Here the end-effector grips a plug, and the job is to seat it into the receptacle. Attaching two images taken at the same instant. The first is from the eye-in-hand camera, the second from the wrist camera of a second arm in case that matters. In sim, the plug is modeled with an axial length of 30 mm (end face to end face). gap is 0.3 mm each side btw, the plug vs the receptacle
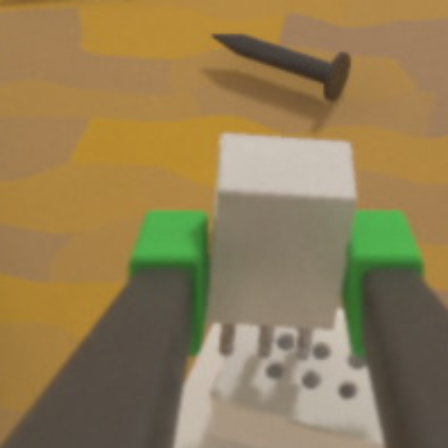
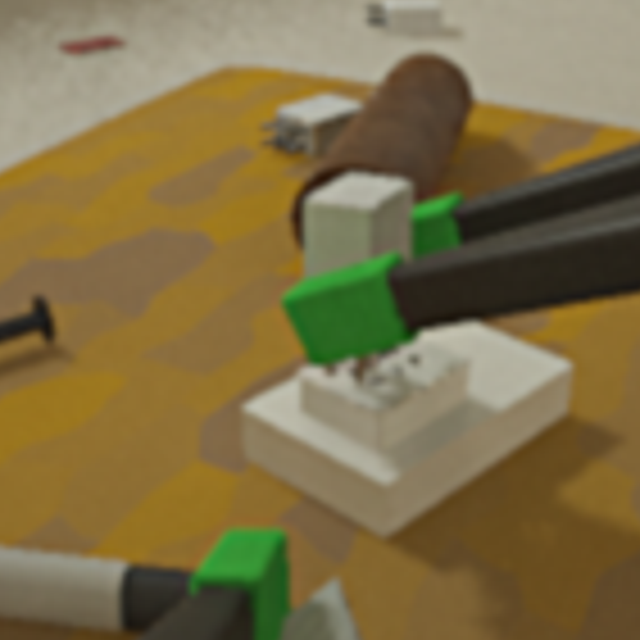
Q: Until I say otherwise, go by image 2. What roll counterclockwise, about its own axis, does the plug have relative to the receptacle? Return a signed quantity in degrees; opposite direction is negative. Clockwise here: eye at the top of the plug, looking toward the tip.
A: 18
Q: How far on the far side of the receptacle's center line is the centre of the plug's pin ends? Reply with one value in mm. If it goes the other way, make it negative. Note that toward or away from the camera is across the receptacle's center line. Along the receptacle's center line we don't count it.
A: -6
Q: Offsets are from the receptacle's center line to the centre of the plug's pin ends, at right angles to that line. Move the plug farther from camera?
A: Yes
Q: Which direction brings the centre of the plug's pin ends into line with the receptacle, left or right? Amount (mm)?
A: 5 mm right
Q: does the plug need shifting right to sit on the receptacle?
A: yes
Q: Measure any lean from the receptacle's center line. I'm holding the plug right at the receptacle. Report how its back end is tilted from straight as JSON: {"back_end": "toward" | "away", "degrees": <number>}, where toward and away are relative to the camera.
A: {"back_end": "away", "degrees": 5}
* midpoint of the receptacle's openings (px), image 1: (315, 365)
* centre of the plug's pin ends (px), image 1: (263, 338)
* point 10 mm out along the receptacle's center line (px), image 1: (318, 315)
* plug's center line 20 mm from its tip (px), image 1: (278, 228)
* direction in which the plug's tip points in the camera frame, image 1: [-0.09, 0.82, 0.56]
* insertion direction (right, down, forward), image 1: [-0.01, 0.80, 0.60]
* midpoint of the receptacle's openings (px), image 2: (385, 365)
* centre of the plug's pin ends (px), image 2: (358, 365)
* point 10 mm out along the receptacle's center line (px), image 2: (386, 313)
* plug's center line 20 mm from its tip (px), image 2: (359, 251)
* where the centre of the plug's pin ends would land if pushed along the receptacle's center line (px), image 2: (357, 381)
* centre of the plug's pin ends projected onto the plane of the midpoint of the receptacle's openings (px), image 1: (263, 353)
